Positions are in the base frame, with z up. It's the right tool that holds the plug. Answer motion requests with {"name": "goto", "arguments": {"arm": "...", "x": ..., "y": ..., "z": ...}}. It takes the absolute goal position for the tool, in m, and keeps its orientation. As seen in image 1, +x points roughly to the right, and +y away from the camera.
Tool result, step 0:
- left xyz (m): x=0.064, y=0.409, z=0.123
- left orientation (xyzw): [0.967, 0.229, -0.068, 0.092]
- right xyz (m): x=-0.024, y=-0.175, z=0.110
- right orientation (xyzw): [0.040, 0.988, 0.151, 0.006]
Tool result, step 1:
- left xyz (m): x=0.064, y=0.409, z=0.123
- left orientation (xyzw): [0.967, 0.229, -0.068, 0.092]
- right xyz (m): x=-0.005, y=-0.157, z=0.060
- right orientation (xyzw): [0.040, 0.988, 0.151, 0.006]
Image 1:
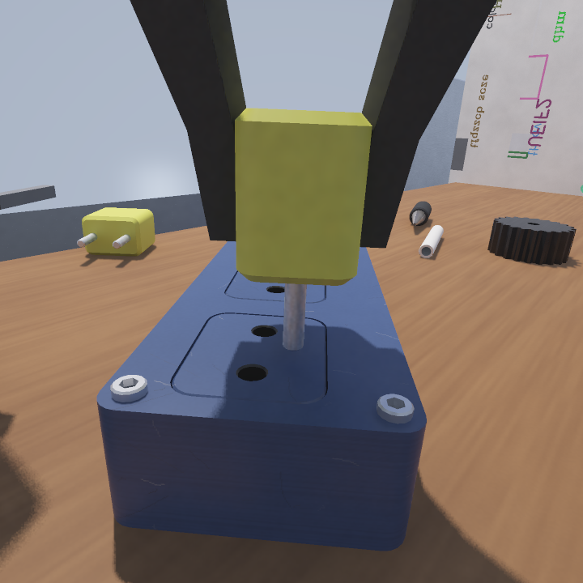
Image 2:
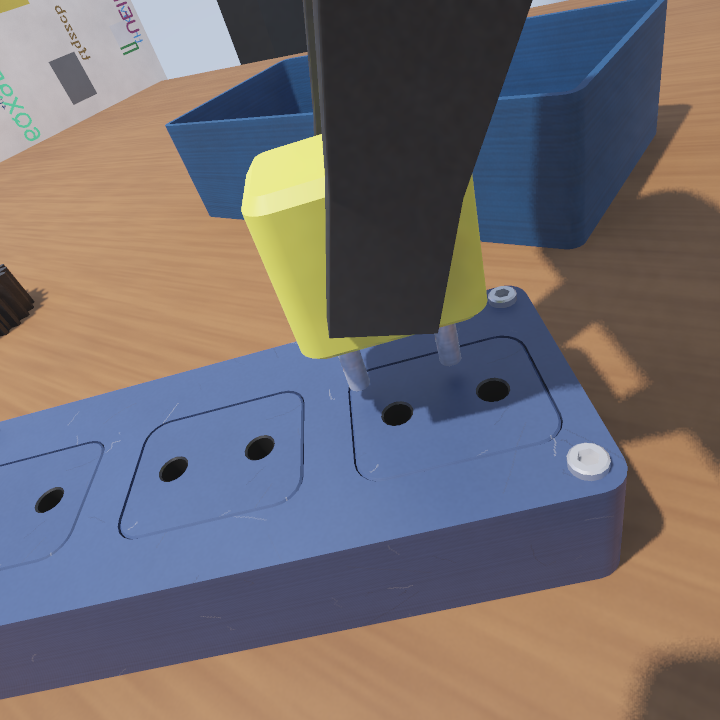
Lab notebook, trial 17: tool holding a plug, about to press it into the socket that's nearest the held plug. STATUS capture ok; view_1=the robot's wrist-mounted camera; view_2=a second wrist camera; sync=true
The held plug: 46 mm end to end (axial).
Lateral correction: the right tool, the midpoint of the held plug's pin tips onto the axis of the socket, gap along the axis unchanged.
{"name": "goto", "arguments": {"arm": "right", "x": -0.013, "y": -0.162, "z": 0.060}}

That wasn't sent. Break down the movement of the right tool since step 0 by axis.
x=0.019, y=0.018, z=-0.050
